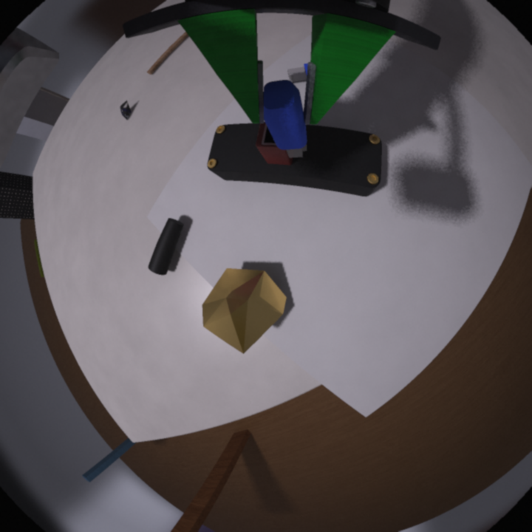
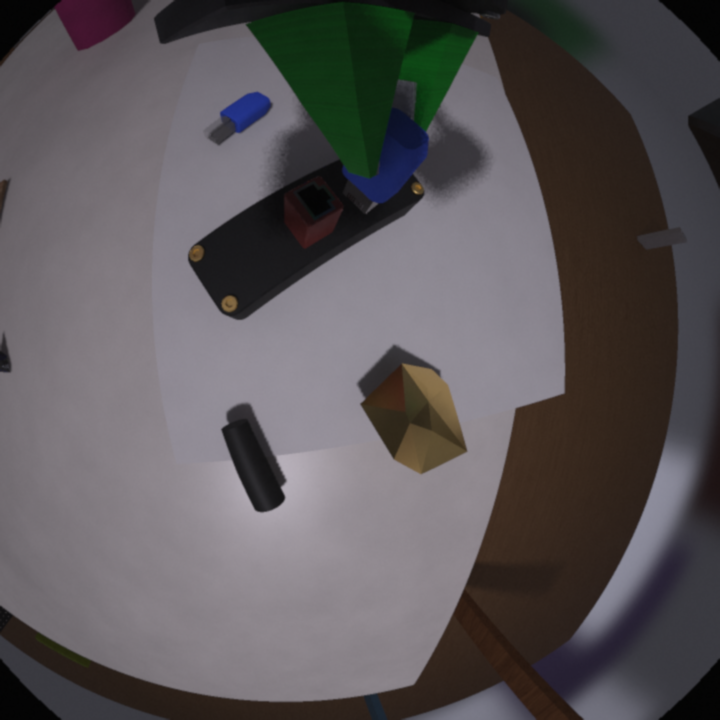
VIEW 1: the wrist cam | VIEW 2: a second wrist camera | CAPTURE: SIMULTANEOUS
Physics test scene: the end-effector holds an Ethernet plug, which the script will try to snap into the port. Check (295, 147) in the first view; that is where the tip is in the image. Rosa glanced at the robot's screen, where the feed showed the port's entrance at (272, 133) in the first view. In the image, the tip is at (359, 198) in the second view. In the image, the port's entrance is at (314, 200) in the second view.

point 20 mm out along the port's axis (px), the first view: (261, 112)
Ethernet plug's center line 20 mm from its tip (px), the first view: (289, 126)
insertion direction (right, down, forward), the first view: [0.25, -0.07, 0.97]
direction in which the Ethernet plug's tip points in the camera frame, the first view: [0.25, -0.07, 0.97]
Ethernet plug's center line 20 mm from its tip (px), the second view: (375, 170)
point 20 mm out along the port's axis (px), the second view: (321, 170)
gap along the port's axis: 2 mm
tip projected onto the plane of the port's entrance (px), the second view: (358, 201)
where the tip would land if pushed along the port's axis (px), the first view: (296, 148)
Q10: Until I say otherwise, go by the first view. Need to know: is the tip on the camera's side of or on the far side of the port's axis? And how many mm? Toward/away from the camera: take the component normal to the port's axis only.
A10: 14 mm to the camera's side
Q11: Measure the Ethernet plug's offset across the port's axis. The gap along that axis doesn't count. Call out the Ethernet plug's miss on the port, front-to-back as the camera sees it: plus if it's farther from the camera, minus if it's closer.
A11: -14 mm
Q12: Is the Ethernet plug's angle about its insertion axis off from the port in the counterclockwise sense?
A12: Yes.
